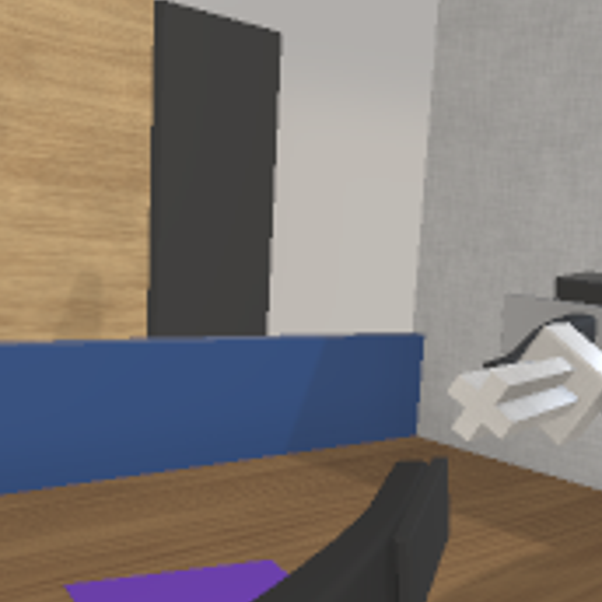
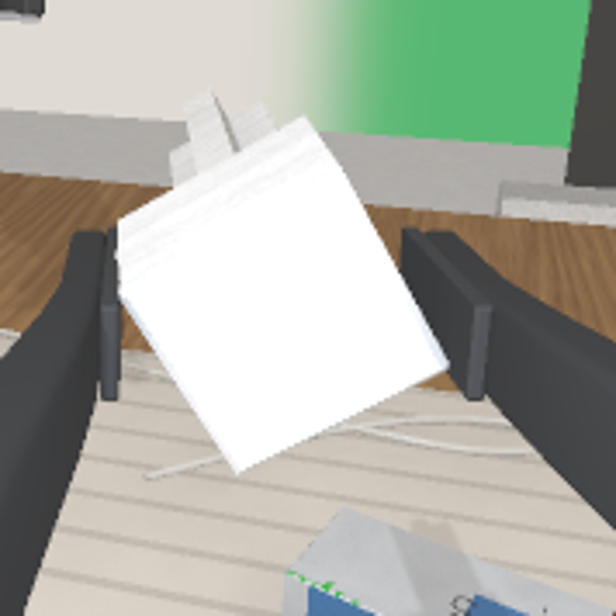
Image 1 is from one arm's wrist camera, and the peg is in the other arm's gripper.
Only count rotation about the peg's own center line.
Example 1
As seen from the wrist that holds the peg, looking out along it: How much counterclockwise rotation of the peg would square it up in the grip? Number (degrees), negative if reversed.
-31
